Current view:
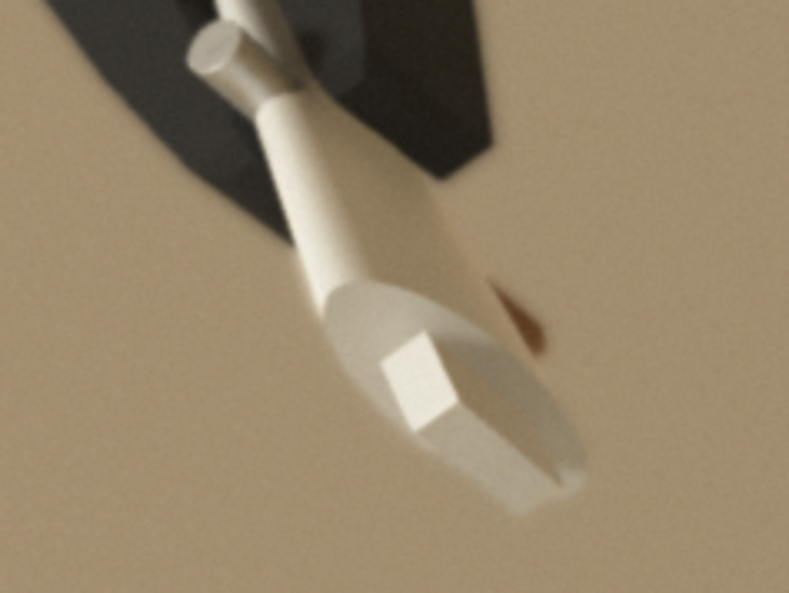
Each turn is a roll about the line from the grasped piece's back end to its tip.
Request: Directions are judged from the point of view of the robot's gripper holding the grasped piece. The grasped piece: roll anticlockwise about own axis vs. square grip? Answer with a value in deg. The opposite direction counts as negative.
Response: +1
